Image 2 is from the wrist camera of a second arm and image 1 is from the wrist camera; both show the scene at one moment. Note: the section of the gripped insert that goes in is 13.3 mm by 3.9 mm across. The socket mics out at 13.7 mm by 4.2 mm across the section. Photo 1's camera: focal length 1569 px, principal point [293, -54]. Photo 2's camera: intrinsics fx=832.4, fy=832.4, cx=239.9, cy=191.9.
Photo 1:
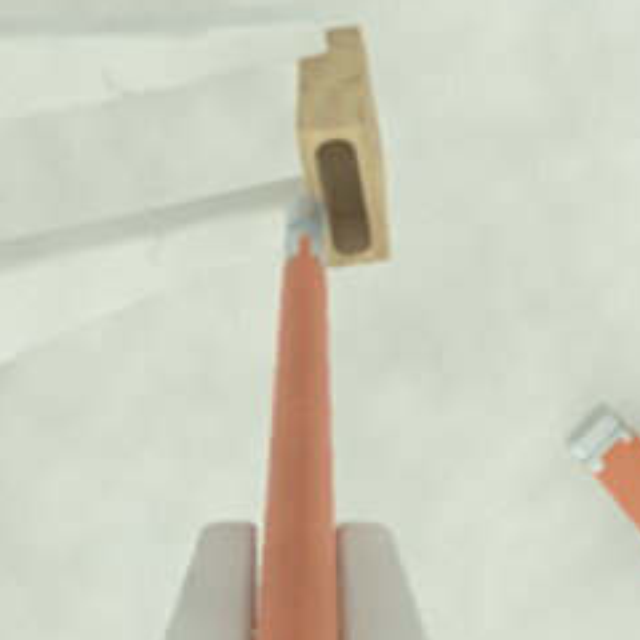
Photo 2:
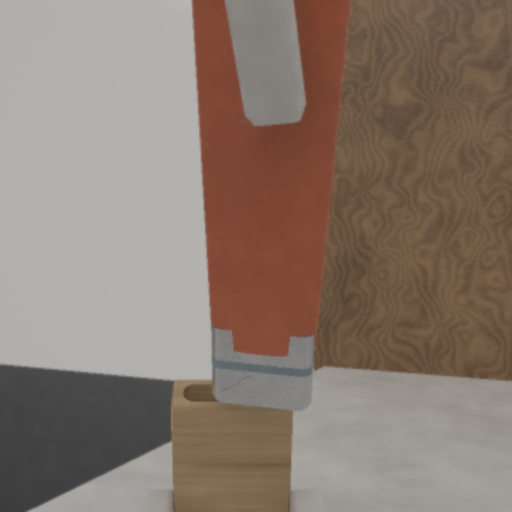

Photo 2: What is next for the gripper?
Turn the gripped insert 10° anticlockwise, as seen from its back end. Shift the gripped insert 4.0 mm to the left and 4.6 mm further from the camera. Then slide it straight in.
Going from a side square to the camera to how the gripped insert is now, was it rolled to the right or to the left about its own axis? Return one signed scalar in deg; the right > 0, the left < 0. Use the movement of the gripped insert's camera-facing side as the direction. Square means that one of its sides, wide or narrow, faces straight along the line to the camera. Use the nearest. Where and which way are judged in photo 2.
-8
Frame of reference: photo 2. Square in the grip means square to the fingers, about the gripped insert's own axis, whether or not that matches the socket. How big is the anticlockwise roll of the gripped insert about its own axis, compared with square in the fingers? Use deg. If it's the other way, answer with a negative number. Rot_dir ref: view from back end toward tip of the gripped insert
0
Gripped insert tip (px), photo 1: [305, 250]
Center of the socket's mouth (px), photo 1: [344, 198]
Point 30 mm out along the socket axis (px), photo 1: [348, 382]
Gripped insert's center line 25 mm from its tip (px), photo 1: [302, 407]
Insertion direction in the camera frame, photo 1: [0.02, -0.37, 0.93]
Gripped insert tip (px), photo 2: [261, 398]
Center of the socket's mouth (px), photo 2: [232, 392]
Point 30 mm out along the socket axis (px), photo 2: [233, 192]
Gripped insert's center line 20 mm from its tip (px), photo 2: [264, 263]
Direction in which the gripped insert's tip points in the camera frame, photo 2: [-0.01, 0.93, 0.36]
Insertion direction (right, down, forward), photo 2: [-0.01, 0.93, 0.36]
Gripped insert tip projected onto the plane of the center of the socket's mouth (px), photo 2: [261, 413]
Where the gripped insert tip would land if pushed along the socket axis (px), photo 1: [305, 237]
